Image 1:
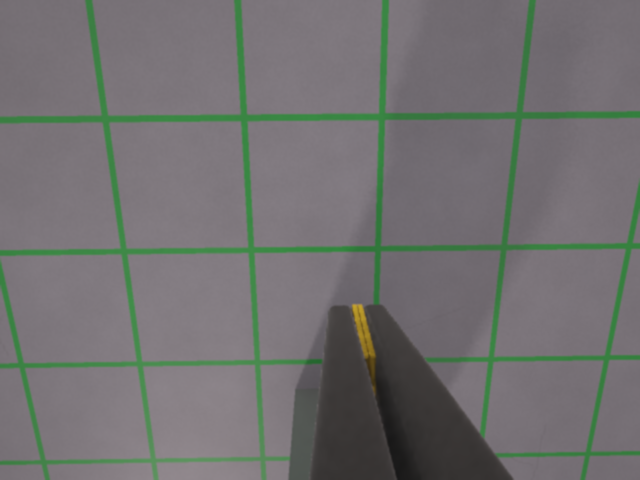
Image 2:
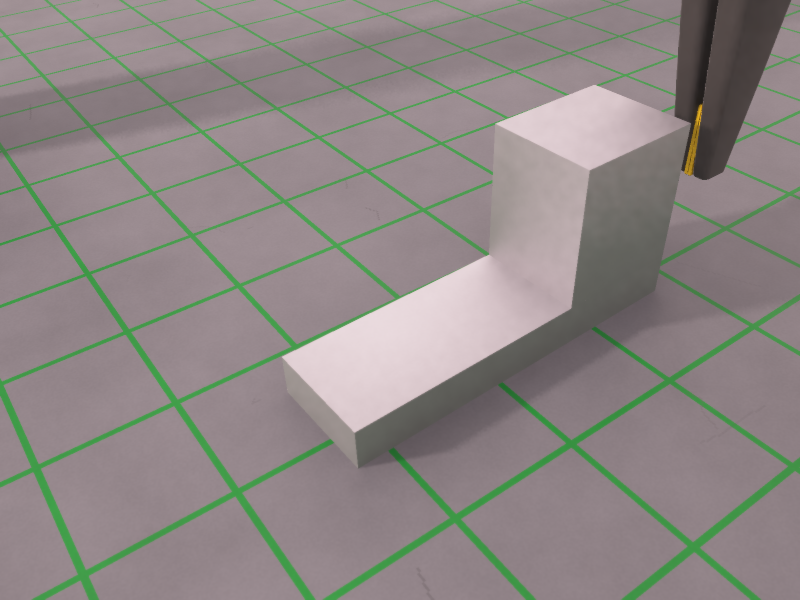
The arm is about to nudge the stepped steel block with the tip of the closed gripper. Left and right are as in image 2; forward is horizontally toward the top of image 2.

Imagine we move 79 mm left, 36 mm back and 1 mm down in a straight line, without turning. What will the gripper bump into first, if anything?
The stepped steel block
